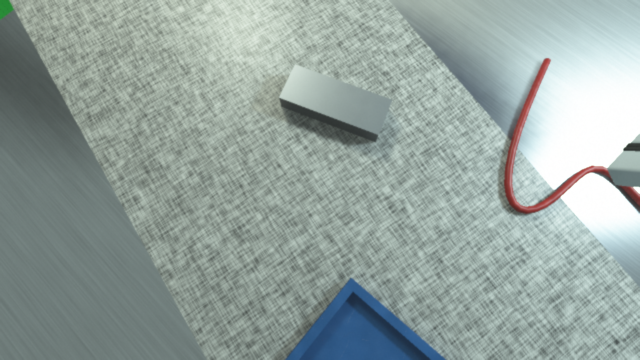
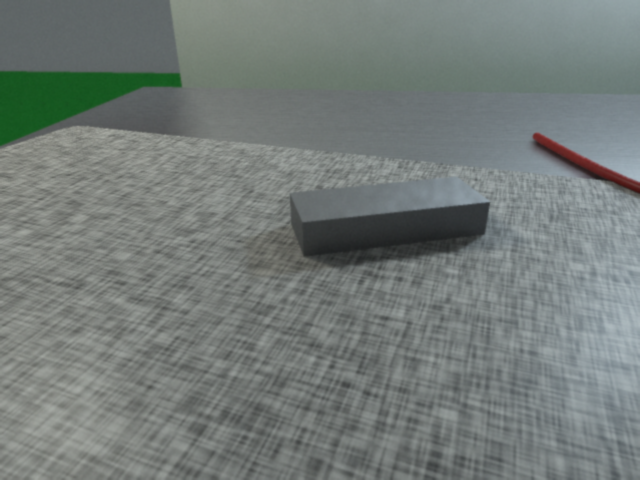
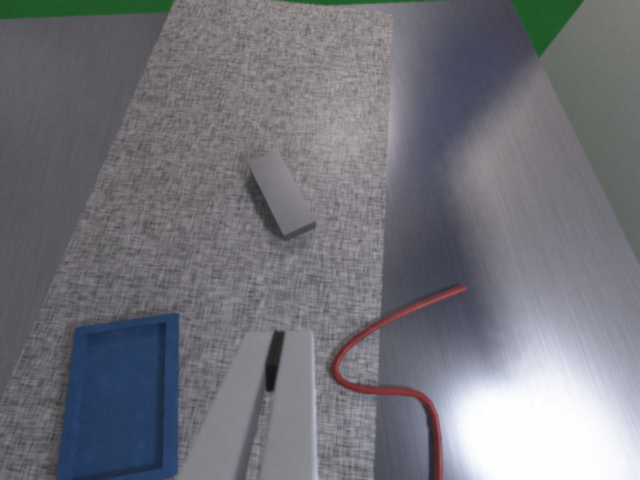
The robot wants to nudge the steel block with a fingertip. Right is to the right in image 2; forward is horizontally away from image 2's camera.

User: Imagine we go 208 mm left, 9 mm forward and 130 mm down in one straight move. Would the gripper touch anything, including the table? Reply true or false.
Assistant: false
